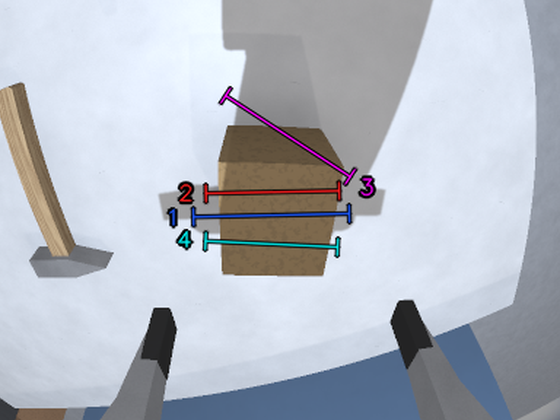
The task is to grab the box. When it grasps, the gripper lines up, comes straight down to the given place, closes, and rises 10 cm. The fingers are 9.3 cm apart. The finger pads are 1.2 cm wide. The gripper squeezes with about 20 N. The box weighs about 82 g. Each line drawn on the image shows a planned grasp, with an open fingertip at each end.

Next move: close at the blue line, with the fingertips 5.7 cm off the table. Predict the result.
It's held firmly, and lifts cleanly.
